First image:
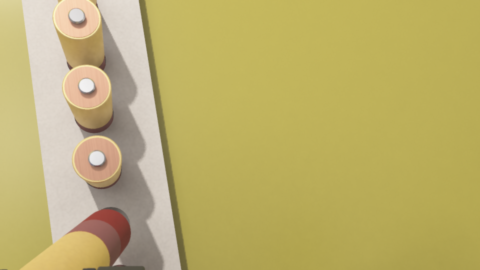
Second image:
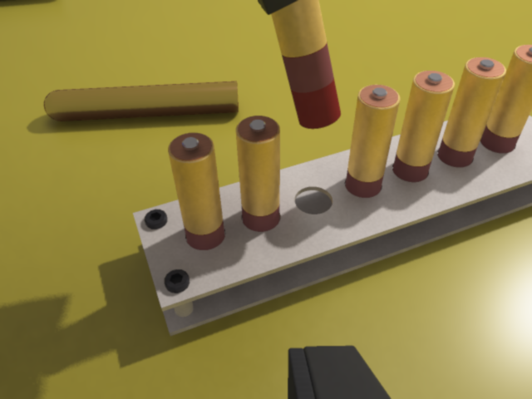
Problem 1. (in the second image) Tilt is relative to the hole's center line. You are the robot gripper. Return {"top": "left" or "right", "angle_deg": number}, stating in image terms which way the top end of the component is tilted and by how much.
{"top": "left", "angle_deg": 15}
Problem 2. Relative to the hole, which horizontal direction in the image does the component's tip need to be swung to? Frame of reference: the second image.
Left
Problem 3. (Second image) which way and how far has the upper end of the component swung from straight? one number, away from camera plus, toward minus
+9°
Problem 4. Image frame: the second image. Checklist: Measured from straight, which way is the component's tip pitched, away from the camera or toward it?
The tip is pitched 9° toward the camera.
